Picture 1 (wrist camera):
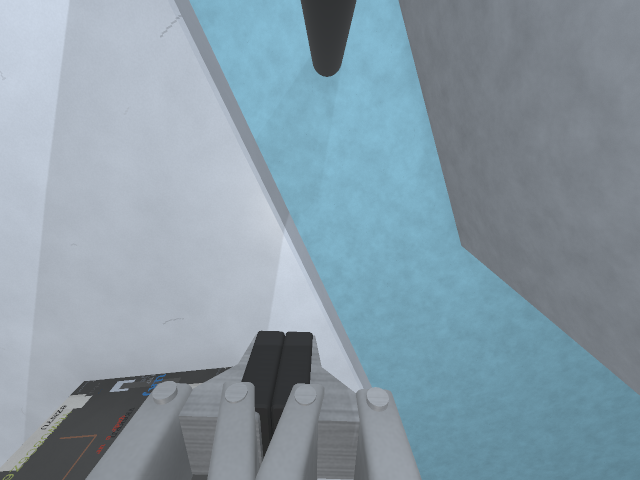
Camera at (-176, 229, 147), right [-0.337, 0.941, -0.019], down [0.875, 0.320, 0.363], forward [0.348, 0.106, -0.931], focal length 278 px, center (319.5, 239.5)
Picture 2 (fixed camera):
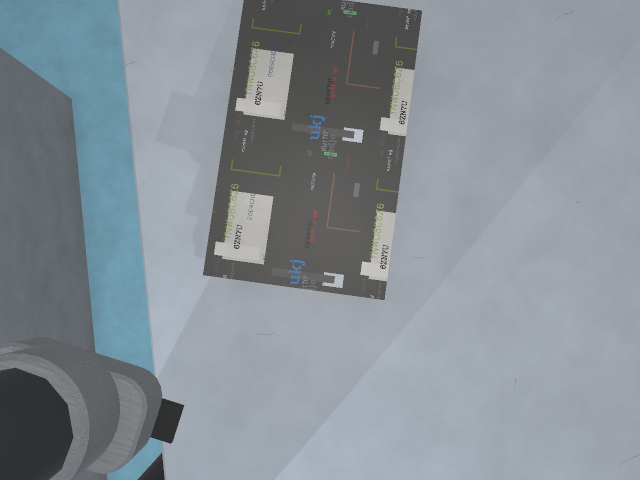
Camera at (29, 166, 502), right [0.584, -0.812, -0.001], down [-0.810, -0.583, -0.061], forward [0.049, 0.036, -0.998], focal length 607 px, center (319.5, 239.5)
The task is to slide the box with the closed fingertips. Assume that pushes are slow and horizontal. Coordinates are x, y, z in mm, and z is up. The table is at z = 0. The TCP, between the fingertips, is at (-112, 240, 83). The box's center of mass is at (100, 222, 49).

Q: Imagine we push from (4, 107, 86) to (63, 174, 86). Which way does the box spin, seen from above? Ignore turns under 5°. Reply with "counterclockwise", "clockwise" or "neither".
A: neither

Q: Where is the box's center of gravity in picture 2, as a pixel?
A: (314, 155)
